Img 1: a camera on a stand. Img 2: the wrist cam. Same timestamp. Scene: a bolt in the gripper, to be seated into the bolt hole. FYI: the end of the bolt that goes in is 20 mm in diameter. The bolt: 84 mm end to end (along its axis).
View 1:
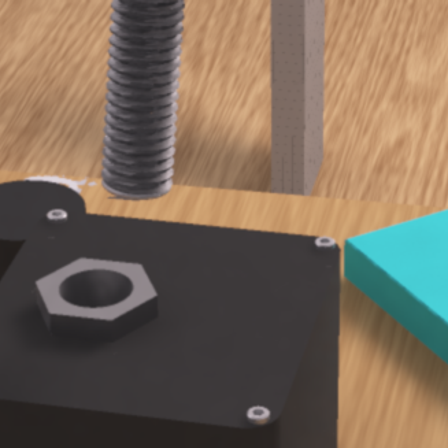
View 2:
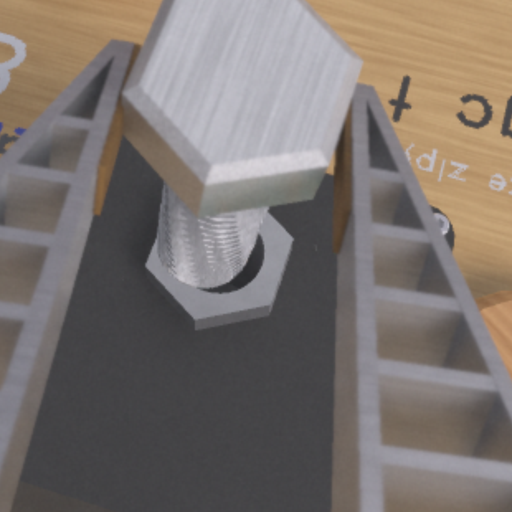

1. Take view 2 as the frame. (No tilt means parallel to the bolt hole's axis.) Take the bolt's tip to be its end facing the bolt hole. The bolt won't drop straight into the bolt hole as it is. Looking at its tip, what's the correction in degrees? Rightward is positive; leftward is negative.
+4°
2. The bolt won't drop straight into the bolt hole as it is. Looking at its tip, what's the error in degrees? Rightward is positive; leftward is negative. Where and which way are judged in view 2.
-4°
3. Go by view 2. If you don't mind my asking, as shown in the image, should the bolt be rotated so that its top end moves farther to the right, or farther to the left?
Its top end should move 4° farther to the left.
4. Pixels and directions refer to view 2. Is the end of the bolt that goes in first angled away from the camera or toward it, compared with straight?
away
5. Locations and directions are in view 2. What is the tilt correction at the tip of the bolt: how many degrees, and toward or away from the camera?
6° toward the camera
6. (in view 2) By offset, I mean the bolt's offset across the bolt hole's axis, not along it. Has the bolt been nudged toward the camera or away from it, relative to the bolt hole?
Toward it
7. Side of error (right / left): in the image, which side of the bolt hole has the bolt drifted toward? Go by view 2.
Left
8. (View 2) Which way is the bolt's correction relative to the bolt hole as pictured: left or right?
Right
